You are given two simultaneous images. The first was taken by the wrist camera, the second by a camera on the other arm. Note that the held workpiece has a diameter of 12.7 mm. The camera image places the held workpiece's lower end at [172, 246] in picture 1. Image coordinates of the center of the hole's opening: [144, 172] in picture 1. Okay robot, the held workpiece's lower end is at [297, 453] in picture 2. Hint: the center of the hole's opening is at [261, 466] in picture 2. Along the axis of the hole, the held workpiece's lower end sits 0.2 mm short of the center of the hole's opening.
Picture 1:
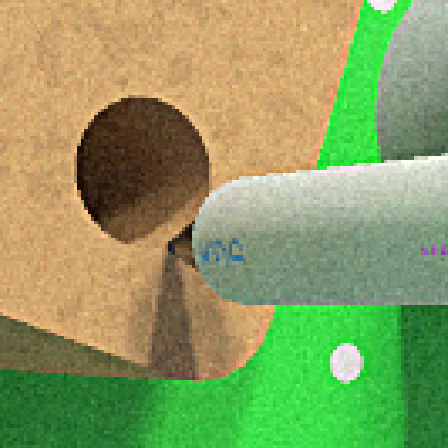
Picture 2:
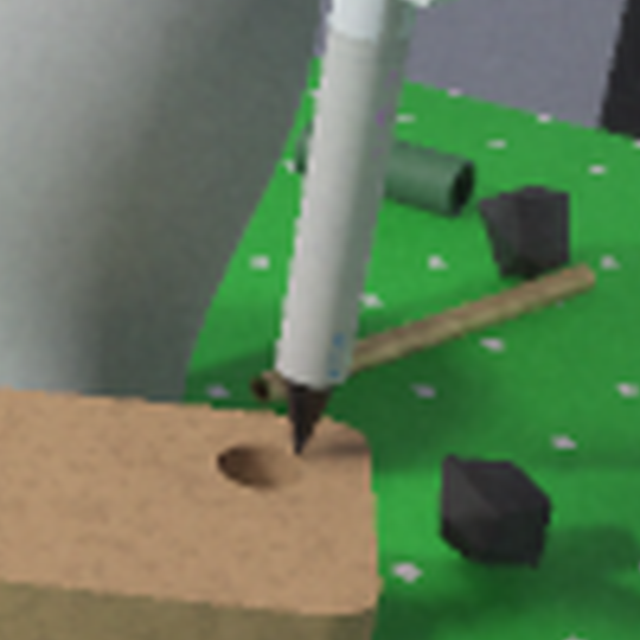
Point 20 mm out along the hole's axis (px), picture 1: [241, 161]
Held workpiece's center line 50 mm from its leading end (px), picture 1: [418, 232]
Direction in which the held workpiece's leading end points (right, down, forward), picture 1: [-0.60, -0.02, 0.80]
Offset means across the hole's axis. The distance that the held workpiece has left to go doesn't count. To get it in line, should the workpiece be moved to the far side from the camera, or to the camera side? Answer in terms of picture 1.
To the camera side, 2 mm.
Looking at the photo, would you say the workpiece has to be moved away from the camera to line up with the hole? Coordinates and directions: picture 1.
No
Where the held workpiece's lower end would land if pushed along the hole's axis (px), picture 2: [297, 454]
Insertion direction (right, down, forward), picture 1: [-0.65, -0.02, 0.76]
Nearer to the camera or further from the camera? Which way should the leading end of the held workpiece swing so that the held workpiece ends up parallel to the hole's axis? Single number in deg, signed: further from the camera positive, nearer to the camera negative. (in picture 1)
-4
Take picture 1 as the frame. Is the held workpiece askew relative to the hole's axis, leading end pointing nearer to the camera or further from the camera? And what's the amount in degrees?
Further, 4 degrees
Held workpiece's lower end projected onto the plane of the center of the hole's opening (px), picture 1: [171, 246]
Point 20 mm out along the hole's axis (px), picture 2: [274, 366]
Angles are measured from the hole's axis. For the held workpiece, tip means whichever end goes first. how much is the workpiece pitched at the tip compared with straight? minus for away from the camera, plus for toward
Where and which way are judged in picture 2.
-4°
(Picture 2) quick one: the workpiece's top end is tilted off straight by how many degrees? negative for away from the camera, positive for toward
+4°
